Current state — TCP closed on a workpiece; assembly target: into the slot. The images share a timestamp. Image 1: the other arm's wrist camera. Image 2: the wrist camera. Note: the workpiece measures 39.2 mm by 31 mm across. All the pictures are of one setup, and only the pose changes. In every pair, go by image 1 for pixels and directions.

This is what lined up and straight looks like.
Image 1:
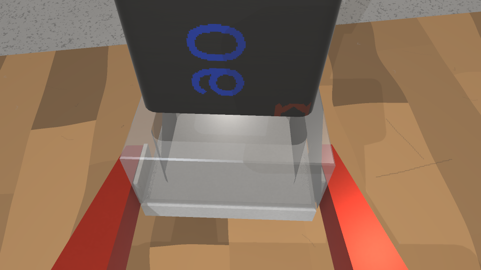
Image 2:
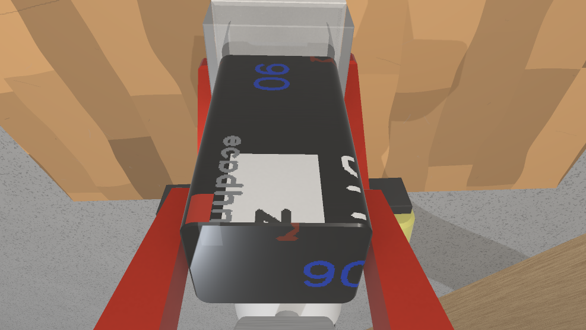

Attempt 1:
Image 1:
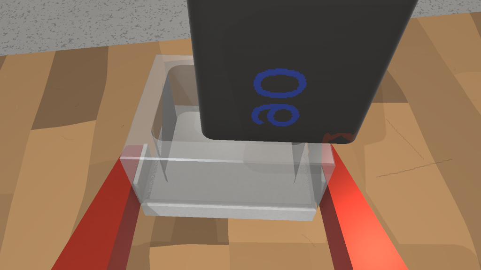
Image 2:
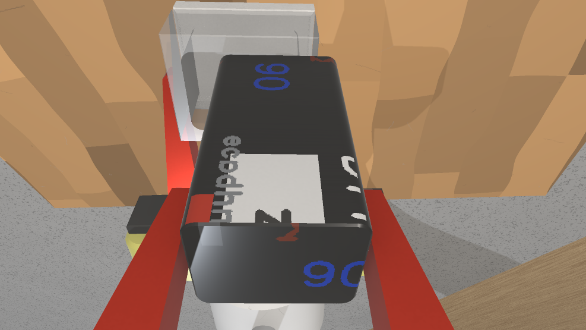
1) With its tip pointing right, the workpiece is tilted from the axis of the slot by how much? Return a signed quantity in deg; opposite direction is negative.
0

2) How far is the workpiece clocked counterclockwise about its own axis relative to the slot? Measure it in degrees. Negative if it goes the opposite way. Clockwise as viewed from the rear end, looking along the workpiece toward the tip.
0

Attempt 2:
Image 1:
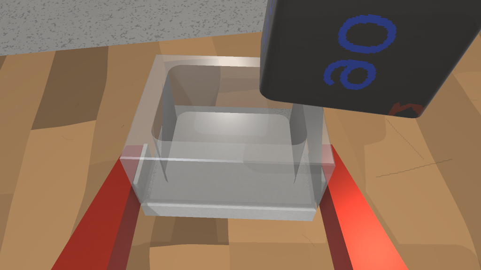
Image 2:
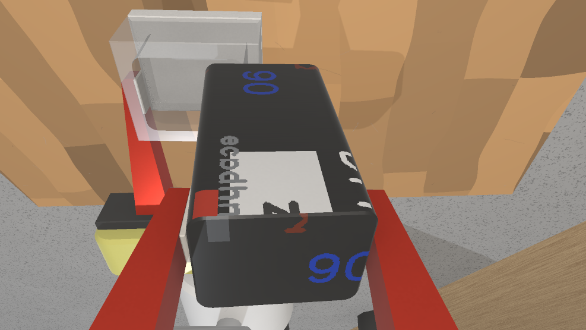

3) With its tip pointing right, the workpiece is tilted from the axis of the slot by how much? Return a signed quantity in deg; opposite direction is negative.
-5

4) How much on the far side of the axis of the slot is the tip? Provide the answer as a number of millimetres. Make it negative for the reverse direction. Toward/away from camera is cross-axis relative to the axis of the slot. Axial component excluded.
7

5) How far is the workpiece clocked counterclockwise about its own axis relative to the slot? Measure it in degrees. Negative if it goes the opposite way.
-2

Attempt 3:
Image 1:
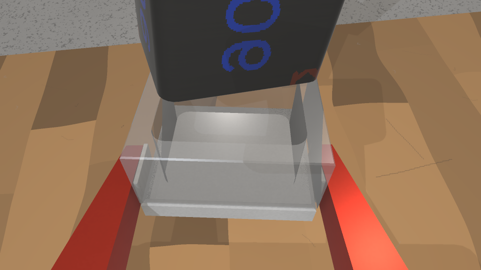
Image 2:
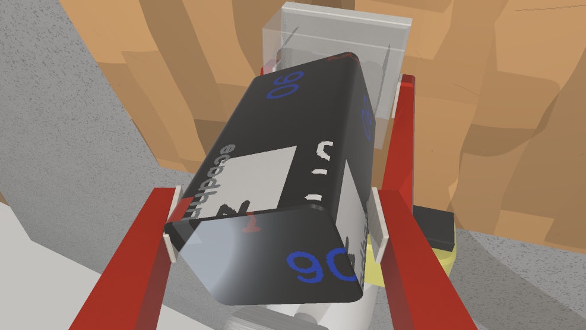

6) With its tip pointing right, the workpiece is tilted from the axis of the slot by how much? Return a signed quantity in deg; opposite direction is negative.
-6

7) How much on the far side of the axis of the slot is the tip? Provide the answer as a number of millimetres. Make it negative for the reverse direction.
3

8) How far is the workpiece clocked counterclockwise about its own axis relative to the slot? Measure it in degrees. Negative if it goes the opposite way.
23

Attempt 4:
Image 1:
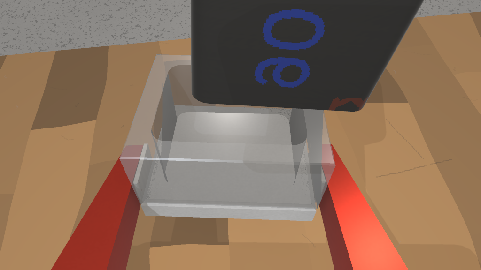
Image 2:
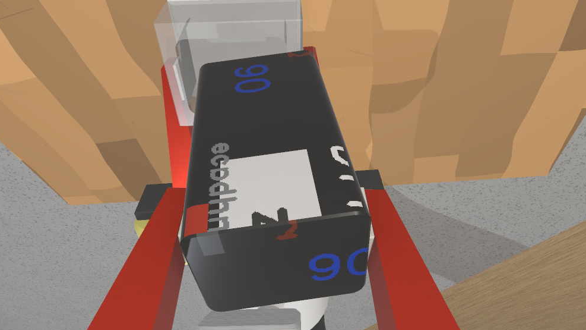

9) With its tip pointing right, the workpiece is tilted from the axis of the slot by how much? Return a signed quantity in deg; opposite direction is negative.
-6

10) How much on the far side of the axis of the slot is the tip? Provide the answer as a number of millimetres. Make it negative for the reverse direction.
0

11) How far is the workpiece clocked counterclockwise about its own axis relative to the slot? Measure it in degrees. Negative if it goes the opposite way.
4

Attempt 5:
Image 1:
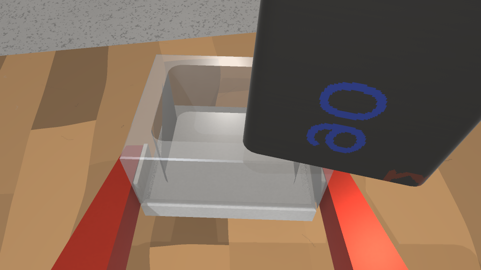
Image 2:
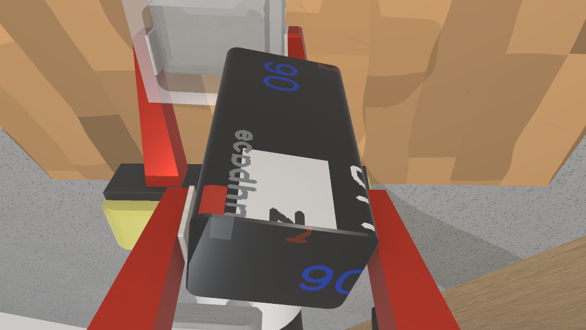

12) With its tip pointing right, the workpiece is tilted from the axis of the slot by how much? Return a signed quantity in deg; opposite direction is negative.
-3

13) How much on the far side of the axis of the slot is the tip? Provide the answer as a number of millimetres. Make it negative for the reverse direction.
-8

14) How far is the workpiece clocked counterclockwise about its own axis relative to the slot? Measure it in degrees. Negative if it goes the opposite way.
-10
